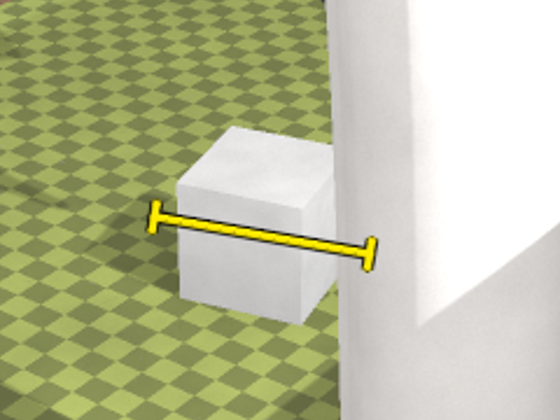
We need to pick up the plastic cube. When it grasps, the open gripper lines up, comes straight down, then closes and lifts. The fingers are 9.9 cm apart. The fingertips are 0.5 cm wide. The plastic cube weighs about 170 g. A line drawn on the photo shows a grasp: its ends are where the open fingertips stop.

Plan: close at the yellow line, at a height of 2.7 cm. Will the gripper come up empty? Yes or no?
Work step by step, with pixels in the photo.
Open fingertips: (154, 216) and (369, 254)
Way in: clear.
The fingers overlap it by 3.0 cm from their tips.
Width at the pads: 5.7 cm
Once gripped, the pads press on it head-on.
Weight: about 170 g
Center of mass: (265, 223), 0.8 cm horizontally from the middle of where it's gripped
The pads can hold that.
Answer: No
